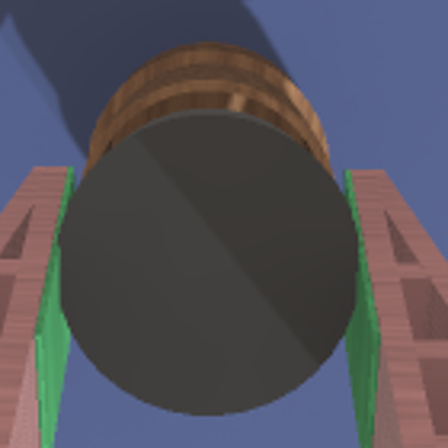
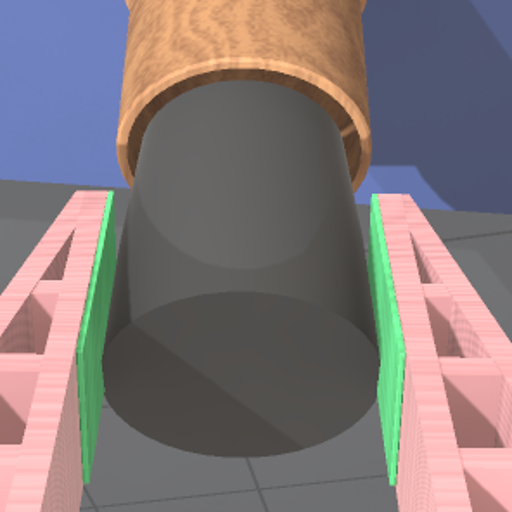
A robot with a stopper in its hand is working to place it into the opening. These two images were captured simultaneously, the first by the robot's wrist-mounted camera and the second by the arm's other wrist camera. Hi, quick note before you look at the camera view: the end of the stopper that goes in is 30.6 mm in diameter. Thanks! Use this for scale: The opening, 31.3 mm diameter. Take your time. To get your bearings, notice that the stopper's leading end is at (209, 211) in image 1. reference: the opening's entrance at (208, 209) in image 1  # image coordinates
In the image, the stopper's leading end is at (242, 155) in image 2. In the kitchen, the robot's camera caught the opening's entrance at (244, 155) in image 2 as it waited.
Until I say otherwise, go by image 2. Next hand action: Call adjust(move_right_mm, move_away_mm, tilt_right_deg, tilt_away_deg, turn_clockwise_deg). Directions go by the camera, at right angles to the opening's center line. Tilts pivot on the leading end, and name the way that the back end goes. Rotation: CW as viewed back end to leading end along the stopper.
adjust(0.2, 0.3, 0, 0, 0)
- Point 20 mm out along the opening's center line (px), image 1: (207, 236)
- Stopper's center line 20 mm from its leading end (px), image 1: (209, 239)
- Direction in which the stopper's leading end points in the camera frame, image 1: [-0.01, -0.11, 0.99]
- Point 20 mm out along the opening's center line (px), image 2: (243, 270)
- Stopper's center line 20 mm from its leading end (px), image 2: (241, 270)
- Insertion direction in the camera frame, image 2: [0.00, -0.72, 0.70]
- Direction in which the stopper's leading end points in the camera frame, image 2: [-0.01, -0.72, 0.70]
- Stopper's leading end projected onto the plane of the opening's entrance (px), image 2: (242, 154)
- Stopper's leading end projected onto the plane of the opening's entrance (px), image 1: (209, 211)
